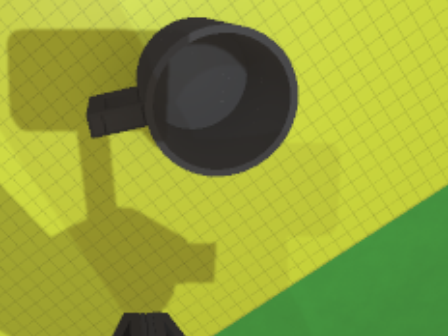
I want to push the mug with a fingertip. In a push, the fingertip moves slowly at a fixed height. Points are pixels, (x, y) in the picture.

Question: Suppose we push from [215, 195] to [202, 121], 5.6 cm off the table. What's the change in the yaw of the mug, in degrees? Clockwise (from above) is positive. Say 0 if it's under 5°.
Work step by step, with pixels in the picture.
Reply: In the picture, it goes mostly up.
The center of mass is at [192, 89]. Projected to the push's height, it's at [198, 96].
The push's line passes through the center of mass.
Pushing up, through the center of mass, slides it with almost no turn.
Answer: 0
